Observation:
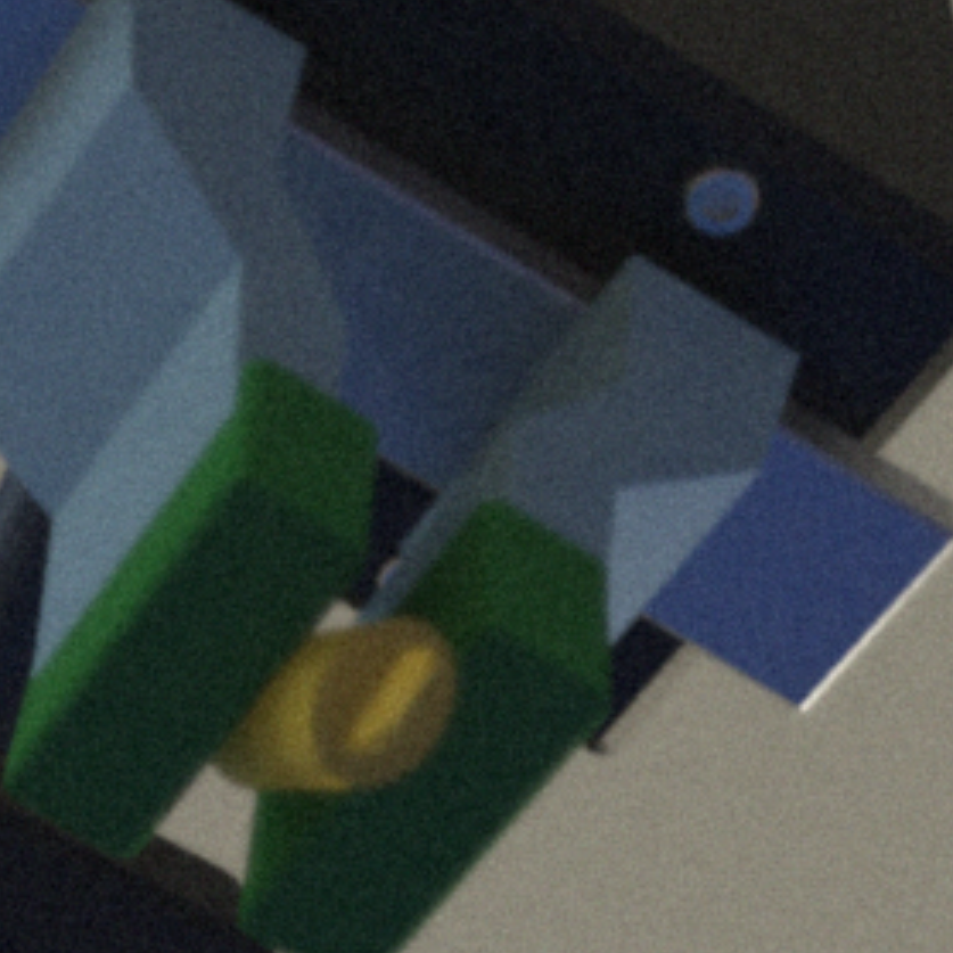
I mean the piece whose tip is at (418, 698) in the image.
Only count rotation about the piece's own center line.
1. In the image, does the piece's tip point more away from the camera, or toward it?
Toward
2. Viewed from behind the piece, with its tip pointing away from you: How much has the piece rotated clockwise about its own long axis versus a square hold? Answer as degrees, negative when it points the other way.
-5
